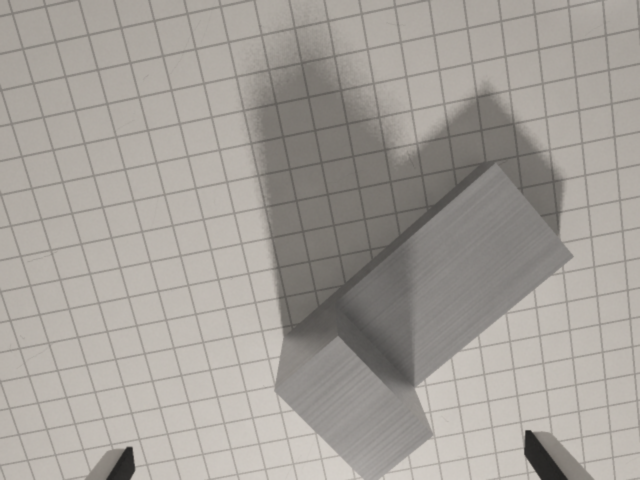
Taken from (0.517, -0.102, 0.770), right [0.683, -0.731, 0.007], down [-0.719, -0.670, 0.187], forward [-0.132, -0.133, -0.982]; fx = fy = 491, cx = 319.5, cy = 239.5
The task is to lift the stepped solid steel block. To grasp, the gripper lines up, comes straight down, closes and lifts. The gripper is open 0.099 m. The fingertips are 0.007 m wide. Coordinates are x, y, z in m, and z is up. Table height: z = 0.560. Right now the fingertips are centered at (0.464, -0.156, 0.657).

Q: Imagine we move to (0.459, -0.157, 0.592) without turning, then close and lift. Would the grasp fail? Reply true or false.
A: true
